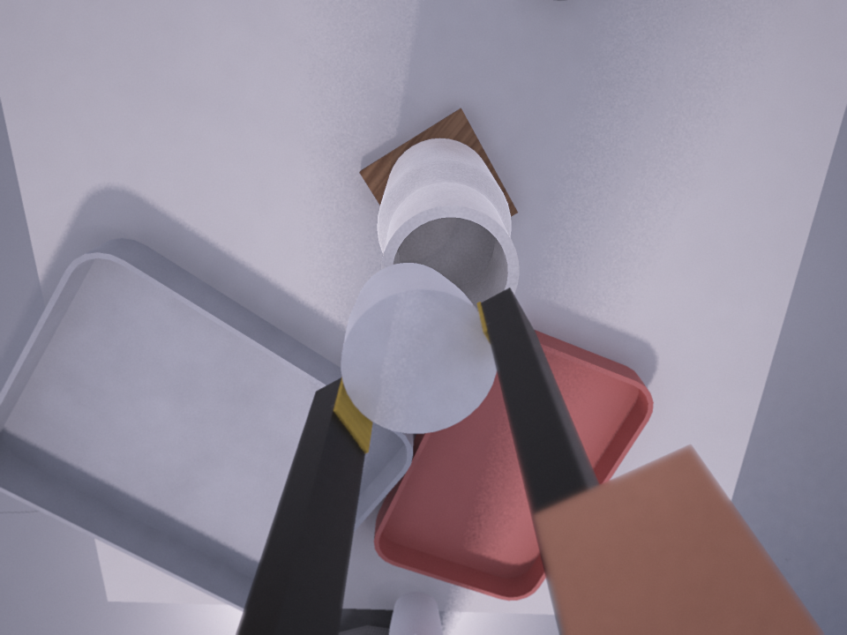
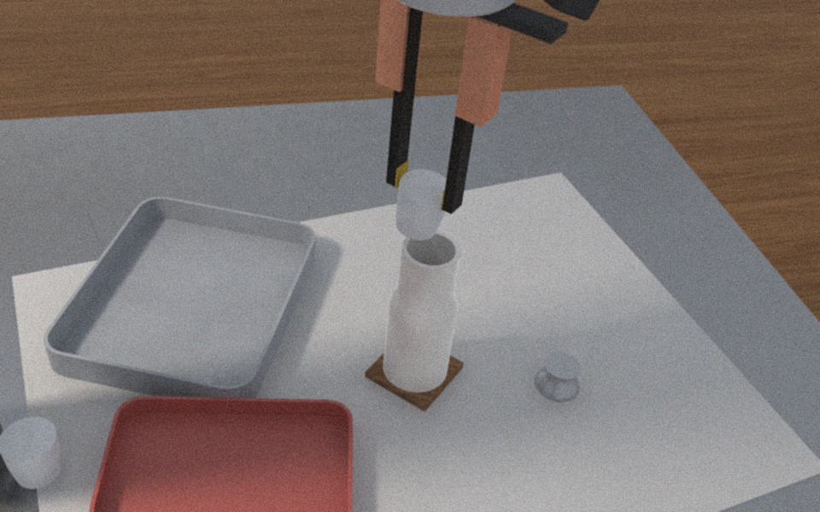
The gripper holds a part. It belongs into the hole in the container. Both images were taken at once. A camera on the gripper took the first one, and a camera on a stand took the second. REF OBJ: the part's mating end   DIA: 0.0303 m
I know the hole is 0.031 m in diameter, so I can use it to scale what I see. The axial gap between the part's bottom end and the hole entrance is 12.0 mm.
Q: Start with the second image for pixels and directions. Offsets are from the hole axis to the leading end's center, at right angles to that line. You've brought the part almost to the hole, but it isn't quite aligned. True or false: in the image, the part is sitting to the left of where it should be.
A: True
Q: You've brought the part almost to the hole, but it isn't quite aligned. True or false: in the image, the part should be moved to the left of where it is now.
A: False
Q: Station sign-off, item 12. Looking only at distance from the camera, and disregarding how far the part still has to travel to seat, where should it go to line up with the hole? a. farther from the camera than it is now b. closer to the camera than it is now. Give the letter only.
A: b
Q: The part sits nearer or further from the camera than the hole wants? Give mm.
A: Further, 6.5 mm.
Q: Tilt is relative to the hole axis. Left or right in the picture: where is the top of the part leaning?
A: Right
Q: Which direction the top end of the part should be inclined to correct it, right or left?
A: It should be inclined to the left.
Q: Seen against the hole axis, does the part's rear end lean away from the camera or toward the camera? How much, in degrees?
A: toward, 4°
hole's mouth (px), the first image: (449, 274)
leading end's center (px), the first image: (407, 312)
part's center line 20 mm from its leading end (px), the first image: (414, 342)
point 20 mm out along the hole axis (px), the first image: (453, 301)
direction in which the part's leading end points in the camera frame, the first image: [-0.11, -0.34, 0.93]
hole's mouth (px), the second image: (431, 248)
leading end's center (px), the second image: (416, 225)
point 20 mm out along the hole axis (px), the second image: (434, 224)
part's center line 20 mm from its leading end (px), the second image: (422, 201)
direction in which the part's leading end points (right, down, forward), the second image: [-0.18, 0.69, 0.71]
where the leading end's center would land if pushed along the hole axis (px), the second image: (414, 240)
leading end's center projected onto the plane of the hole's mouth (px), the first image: (408, 295)
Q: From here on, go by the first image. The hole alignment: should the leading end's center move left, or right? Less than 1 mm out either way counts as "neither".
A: right
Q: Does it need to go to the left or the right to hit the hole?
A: right
